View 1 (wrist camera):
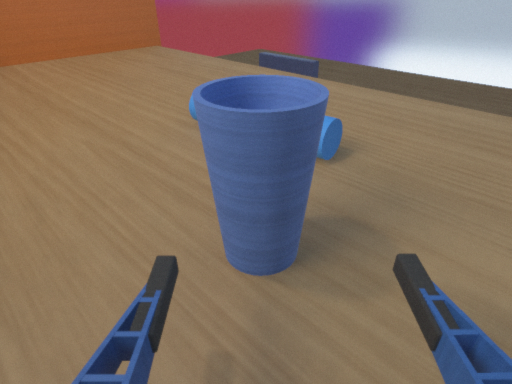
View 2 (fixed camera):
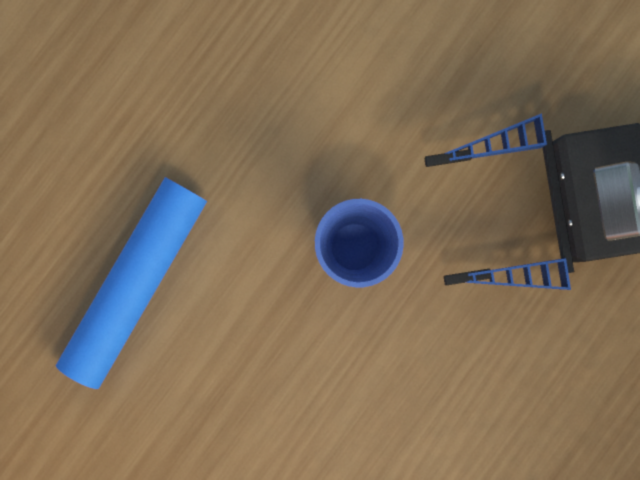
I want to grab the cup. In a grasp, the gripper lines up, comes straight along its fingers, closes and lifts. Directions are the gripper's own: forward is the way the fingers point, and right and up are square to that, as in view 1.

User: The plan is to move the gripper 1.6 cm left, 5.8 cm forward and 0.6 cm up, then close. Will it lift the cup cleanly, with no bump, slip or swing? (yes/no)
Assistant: yes
